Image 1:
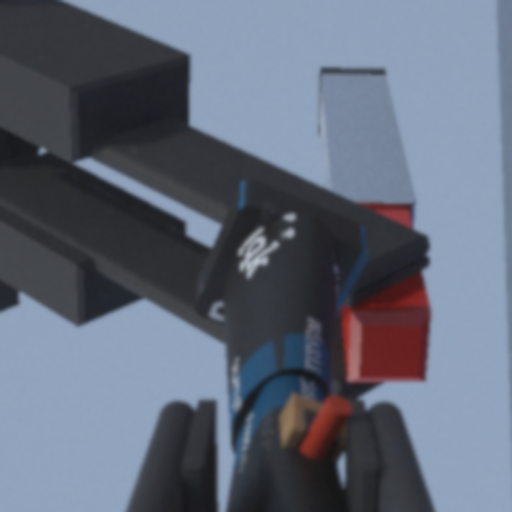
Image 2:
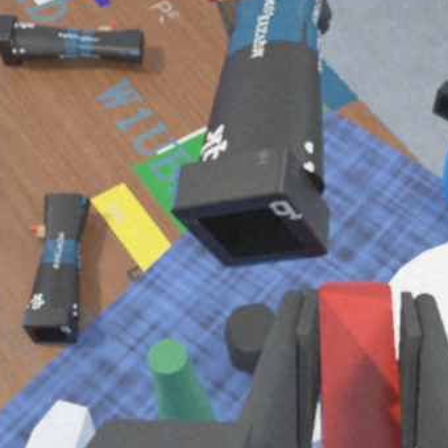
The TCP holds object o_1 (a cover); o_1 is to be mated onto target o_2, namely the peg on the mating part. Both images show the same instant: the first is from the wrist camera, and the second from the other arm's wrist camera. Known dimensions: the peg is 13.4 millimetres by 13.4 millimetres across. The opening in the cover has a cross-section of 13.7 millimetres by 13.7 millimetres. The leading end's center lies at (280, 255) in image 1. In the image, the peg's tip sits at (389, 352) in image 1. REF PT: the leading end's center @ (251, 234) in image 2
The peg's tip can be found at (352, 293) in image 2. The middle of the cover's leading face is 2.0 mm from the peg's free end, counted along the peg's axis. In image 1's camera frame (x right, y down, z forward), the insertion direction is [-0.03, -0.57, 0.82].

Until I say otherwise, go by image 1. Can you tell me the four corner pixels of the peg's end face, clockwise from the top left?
(361, 325), (421, 325), (417, 378), (358, 377)
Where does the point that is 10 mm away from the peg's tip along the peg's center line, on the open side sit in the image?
(394, 382)
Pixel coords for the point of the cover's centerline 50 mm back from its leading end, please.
(280, 455)
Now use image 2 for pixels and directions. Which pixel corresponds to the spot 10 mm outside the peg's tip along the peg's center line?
(350, 248)
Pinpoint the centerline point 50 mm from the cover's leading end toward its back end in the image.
(277, 12)
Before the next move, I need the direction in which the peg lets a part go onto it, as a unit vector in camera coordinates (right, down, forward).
[0.05, 0.92, -0.38]
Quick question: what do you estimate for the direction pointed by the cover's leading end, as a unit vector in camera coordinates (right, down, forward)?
[-0.04, 0.92, -0.39]
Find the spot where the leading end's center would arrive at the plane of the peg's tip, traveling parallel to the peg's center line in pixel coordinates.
(251, 245)
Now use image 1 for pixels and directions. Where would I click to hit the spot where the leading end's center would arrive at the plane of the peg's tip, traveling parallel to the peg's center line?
(280, 249)
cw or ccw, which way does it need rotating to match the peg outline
ccw
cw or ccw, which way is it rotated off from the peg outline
cw
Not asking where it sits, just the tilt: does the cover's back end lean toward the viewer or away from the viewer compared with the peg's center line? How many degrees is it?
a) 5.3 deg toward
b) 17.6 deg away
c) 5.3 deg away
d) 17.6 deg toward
c
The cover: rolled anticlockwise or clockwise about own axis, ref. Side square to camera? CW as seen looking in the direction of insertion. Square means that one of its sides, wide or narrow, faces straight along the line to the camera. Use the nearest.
Clockwise
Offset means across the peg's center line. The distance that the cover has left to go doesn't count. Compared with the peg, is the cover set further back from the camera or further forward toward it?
Further forward
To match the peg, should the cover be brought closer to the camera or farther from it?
Farther
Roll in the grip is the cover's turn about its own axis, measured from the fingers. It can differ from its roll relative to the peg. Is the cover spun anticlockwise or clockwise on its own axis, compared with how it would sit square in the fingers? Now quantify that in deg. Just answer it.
Clockwise, 23.5 deg
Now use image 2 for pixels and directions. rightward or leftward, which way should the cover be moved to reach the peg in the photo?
rightward
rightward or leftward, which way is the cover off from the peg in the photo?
leftward
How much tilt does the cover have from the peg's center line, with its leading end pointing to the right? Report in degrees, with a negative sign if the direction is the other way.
-5.3
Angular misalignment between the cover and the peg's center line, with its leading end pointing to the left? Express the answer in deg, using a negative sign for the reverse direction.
5.3
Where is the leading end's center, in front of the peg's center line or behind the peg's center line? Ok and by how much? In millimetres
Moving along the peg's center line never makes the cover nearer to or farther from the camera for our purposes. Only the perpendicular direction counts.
In front, 18.8 mm
